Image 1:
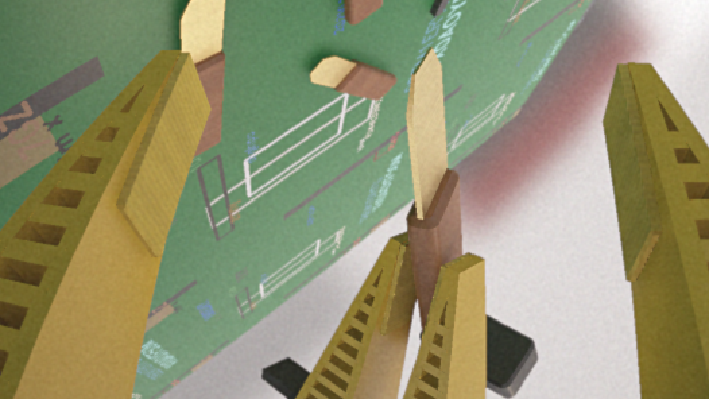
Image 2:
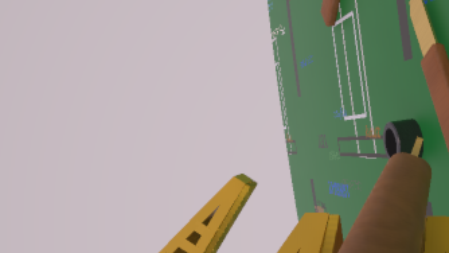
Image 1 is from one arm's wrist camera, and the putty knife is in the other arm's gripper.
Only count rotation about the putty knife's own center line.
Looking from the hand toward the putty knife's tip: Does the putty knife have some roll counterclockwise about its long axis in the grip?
no
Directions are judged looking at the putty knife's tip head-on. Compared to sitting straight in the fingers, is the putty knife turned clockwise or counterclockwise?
counterclockwise
